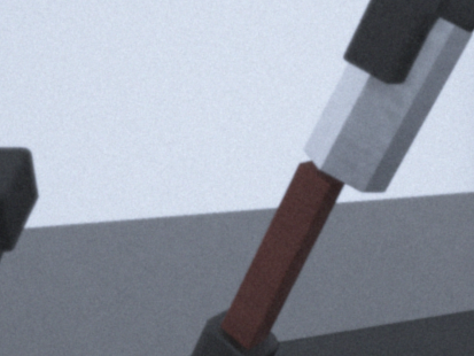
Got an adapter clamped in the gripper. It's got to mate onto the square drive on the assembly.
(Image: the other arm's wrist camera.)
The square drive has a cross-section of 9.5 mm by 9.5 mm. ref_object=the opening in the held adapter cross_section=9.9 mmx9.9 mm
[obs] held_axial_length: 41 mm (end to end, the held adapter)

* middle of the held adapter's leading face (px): (343, 171)
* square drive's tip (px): (323, 171)
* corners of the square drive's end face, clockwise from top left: (298, 163), (316, 158), (348, 179), (331, 185)
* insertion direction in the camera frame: [-0.40, 0.88, 0.26]
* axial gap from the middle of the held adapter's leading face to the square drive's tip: 2.8 mm
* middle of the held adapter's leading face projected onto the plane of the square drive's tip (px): (338, 181)
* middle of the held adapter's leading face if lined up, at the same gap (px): (328, 161)
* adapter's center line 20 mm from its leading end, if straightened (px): (381, 95)
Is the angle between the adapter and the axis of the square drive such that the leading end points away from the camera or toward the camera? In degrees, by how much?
toward, 3.9 deg
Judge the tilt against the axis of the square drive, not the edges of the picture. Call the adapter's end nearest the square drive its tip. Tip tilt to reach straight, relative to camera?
3.9° away from the camera.
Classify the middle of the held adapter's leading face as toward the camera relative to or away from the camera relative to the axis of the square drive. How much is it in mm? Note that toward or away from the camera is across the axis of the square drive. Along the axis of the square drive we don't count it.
toward, 1.9 mm
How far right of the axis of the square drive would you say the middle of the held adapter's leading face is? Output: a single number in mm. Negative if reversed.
4.1
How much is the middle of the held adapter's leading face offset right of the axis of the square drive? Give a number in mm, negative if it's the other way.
4.1
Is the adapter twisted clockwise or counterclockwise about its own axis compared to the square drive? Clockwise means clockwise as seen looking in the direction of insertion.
counterclockwise
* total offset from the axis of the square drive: 4.5 mm
